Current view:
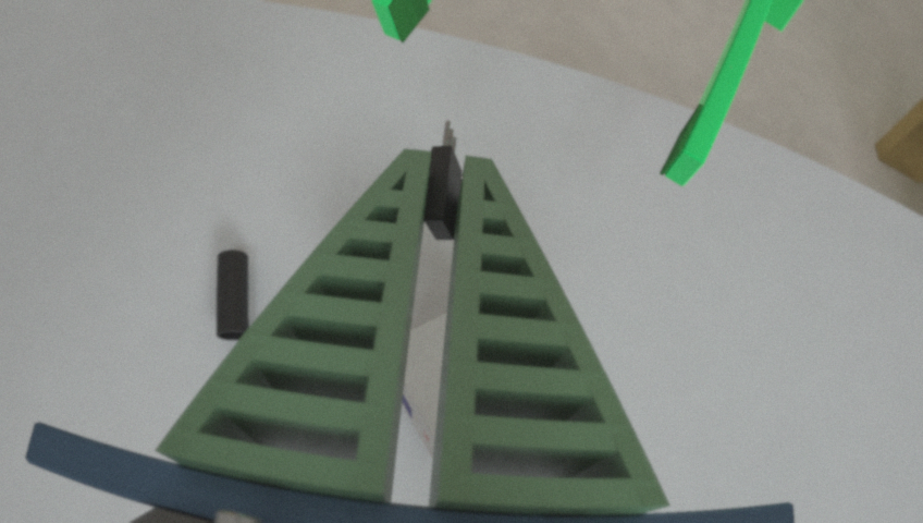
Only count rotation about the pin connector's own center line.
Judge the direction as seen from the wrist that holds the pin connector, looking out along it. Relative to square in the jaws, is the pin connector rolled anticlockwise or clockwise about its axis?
Anticlockwise
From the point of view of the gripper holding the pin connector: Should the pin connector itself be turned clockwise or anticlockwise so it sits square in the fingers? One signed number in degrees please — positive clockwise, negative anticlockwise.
17
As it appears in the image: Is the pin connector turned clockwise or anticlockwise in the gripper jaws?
Anticlockwise
